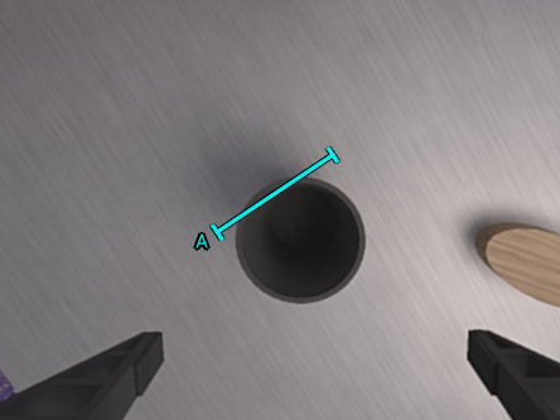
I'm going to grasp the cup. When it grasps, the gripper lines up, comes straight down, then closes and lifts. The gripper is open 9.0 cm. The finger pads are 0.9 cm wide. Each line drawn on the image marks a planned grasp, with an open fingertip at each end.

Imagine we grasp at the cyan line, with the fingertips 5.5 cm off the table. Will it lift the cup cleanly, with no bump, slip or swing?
No.
